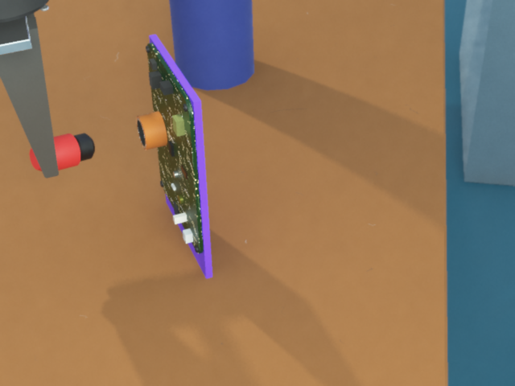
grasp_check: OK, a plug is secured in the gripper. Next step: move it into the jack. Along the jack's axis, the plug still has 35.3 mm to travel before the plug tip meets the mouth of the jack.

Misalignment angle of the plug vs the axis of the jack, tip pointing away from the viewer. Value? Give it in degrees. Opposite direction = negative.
+20
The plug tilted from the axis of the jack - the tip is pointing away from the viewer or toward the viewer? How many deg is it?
away, 20 deg
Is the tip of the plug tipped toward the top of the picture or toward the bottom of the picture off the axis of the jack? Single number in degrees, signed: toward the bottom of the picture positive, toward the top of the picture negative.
-1
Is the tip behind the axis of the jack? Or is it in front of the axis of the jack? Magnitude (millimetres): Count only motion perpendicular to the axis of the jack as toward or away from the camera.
Can't tell exactly from this view: probably between 1.0 mm in front and 15.0 mm behind. A closer look or another angle would help.
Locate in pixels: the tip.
(90, 145)
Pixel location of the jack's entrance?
(141, 133)
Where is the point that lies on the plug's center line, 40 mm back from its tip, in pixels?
(37, 158)
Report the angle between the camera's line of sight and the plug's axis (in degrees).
64 deg
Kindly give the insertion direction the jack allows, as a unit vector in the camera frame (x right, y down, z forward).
[0.93, -0.24, 0.29]
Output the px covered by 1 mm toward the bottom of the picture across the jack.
1.4
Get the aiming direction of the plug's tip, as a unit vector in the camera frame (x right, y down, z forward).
[0.77, -0.25, 0.59]
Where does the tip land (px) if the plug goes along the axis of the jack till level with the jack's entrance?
(139, 133)
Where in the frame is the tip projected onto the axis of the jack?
(91, 144)
